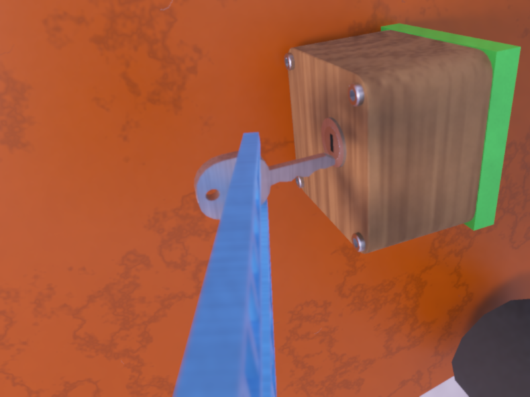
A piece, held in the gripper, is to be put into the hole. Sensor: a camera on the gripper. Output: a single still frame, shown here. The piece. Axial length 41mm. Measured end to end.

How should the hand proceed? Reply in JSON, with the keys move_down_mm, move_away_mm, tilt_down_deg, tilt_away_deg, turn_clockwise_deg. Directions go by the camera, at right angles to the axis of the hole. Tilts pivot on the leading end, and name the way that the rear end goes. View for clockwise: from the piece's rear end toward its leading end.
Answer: {"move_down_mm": -5.5, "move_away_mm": 26.2, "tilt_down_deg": 0, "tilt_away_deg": 0, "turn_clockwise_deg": -13}
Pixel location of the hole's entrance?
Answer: (331, 143)
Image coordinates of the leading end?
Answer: (333, 160)
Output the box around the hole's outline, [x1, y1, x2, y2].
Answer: [329, 133, 333, 152]
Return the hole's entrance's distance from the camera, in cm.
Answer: 16.4 cm
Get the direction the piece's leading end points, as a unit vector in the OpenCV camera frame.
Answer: [0.94, -0.25, 0.23]
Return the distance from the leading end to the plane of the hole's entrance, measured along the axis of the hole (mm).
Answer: 11.6 mm
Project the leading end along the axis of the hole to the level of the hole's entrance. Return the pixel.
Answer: (369, 151)
